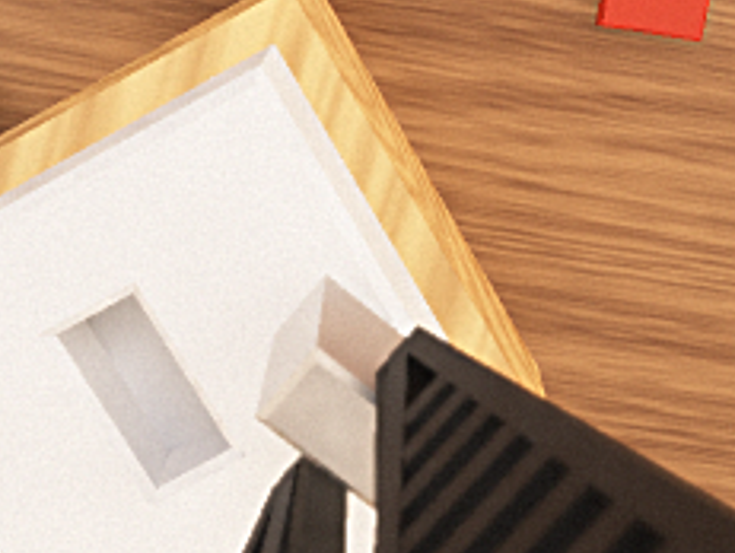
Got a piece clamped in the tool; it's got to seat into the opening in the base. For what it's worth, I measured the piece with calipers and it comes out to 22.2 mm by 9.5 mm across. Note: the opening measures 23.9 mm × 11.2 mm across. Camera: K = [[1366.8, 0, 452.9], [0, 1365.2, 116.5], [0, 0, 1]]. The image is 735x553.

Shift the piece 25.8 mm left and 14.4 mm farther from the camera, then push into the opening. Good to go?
No. Tilt the piece's back end 3° farther from the camera, pivoting on its leading end. Twist it 20° clockwise, as seen from its back end. Then make that move, and push it straight in.
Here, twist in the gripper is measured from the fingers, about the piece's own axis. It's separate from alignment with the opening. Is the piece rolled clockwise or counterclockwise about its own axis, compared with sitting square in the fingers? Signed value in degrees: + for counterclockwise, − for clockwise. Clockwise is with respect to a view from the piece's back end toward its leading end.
0
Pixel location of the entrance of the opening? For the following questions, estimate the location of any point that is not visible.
(142, 396)
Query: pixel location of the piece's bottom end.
(372, 358)
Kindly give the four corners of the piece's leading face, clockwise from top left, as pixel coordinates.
(327, 281), (457, 385), (415, 433), (285, 330)
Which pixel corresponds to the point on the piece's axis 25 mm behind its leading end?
(371, 437)
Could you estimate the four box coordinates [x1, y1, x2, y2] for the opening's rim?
[52, 295, 231, 494]
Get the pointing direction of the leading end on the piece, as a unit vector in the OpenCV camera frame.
[-0.05, -0.15, 0.99]
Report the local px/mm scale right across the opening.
8.1
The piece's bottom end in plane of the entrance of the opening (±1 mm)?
no
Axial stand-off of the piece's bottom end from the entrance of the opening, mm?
5.5 mm
